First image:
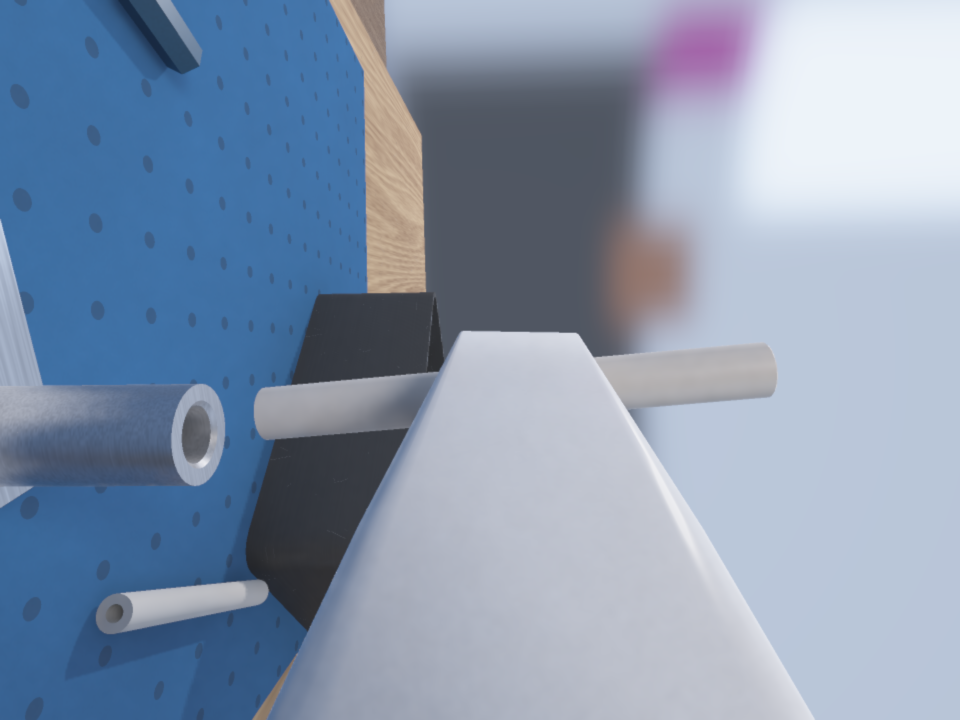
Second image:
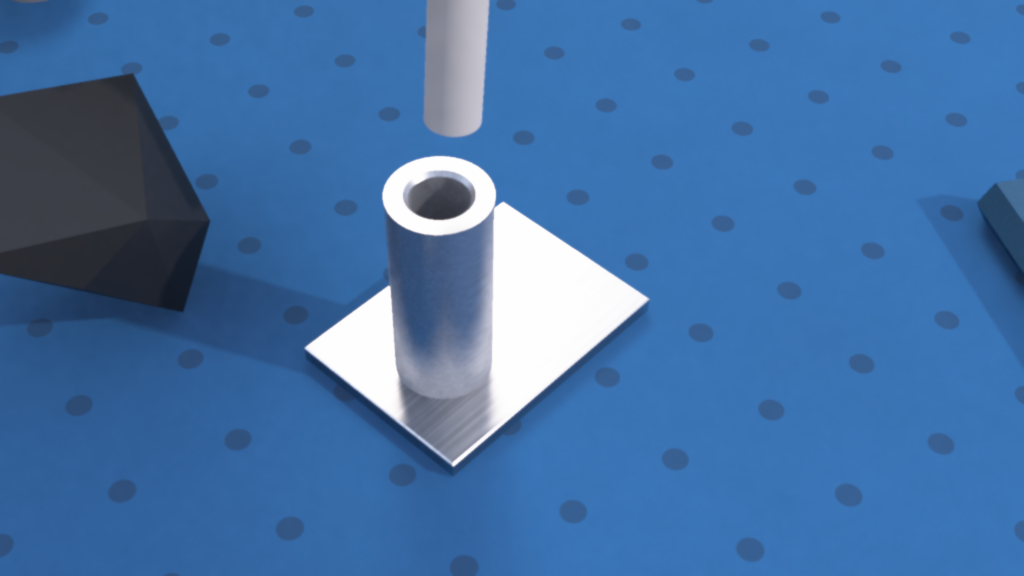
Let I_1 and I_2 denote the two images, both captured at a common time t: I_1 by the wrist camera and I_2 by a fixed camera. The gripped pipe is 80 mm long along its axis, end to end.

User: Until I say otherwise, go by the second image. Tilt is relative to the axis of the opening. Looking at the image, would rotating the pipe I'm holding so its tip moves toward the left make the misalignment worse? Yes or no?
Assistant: Yes
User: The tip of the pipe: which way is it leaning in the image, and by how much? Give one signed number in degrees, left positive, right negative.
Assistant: 3°
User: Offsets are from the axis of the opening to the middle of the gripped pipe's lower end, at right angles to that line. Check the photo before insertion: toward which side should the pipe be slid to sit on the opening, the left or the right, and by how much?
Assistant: The left, 2.3 mm
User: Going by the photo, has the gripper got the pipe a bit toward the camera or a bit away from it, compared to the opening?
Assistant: A bit away from the camera, 3.4 mm.
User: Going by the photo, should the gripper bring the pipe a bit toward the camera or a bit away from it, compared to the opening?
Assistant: A bit toward the camera, 3.4 mm.
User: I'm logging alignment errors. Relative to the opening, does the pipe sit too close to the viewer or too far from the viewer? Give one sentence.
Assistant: It sits too far from the viewer.
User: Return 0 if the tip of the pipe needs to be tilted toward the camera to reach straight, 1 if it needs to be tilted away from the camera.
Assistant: 1
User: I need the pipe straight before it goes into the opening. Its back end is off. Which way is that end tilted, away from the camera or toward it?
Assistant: Away from the camera.
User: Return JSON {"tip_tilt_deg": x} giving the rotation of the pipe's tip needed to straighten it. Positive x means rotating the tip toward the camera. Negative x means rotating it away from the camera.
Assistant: {"tip_tilt_deg": -4}
